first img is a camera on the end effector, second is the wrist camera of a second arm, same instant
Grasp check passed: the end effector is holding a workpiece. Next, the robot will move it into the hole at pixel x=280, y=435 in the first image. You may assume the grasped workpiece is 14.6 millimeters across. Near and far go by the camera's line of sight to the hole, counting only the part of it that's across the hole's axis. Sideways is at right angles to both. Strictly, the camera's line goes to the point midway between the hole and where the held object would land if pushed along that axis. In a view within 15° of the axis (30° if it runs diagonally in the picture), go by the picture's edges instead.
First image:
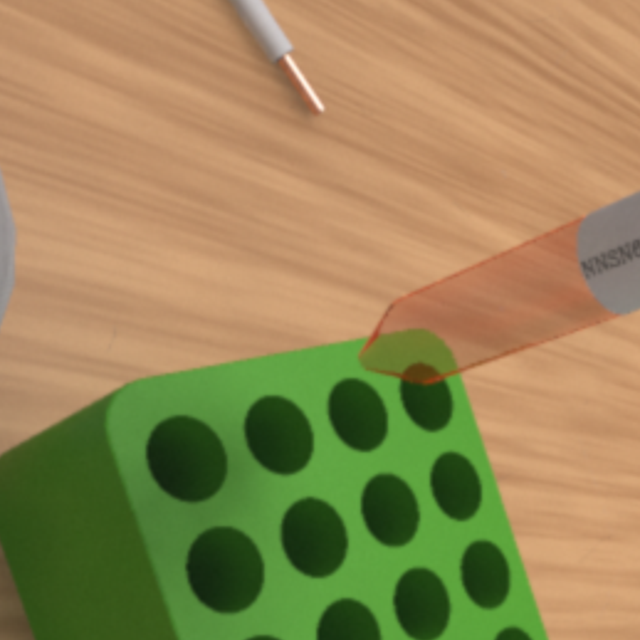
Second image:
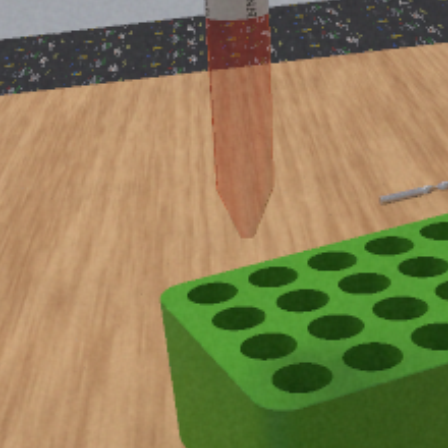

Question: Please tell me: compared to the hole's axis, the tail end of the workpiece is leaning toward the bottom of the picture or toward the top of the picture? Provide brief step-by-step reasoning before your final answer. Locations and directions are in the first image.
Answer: Tip at (366, 360)
50 mm back along its center line: (589, 271)
If it were straight, that would be at (590, 259)
The difference has a component of 11.2 px toward the bottom of the picture
At about 7.18 px/mm, that's 11.2 / 7.18 = 1.6 mm
Its tail end leans asin(1.6 / 50) = 2° that way, so its tip points toward the top of the picture
Answer: Down
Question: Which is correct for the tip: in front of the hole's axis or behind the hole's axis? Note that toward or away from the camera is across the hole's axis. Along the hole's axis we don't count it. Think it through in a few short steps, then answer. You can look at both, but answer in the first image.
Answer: The first image: tip at (366, 360), hole at (280, 435)
The second image: tip at (247, 235), hole at (268, 346)
Let g be the gap along the axis, d the offset away from the first image's camera, and s the offset downward in the first image
s ≈ -6.2 mm
In the first image it looks 18.6 mm out along the axis: 0.62 g + 0.79 d + 0.02 s = 18.6
In the second image it looks 28.9 mm out along the axis: 0.89 g + 0.4 d + 0.23 s = 28.9
Solving: g = 36.2 mm, d = -4.7 mm
Answer: In front
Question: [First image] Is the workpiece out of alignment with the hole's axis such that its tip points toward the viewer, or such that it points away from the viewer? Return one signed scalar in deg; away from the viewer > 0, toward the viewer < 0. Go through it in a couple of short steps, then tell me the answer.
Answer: If it were straight, the workpiece would be seen about 44° from end-on
It's seen about 42° from end-on
Its tail end leans 44 - 42 = 2° toward the viewer, so its tip points away from the viewer
Answer: 2
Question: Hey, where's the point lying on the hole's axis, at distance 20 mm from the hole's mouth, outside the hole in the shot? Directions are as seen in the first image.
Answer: (342, 409)
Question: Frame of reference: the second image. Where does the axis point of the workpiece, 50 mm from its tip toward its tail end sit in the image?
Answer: (237, 31)
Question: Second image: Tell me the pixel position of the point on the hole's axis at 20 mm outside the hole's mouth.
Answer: (263, 281)
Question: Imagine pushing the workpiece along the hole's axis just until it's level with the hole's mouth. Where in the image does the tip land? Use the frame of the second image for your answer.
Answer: (258, 358)
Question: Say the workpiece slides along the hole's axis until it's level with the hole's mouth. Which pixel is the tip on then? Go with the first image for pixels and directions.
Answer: (249, 413)
